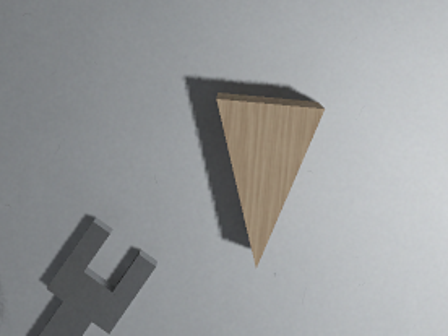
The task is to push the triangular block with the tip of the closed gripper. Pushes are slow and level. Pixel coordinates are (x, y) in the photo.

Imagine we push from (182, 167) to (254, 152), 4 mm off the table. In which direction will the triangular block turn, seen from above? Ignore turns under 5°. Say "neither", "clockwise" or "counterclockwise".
neither
